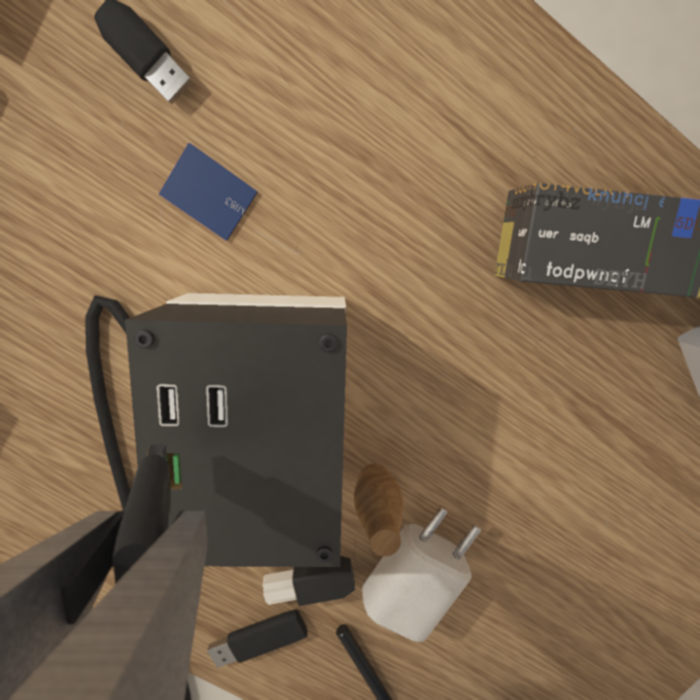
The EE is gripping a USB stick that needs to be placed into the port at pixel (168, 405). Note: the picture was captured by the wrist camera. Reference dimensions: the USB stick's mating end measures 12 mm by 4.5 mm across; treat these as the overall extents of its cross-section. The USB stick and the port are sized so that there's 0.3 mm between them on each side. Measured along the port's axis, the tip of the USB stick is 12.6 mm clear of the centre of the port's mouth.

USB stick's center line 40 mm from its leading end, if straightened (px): (87, 555)
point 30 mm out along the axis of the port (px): (125, 448)
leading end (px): (159, 463)
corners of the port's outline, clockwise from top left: (158, 386), (175, 386), (177, 424), (161, 424)
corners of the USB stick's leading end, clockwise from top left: (148, 444), (165, 442), (169, 480), (152, 483)
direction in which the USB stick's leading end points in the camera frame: [-0.30, -0.22, 0.93]
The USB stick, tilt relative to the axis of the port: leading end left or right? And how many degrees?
left, 15°
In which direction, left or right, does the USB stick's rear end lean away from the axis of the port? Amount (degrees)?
right, 15°
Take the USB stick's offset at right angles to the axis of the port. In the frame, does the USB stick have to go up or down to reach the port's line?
It has to go up in the frame.
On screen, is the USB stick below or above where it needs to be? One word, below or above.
below
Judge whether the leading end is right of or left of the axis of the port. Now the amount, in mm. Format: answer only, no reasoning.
right, 0.6 mm
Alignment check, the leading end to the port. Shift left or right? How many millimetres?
left, 0.6 mm
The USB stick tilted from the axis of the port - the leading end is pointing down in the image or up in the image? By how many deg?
down, 1°
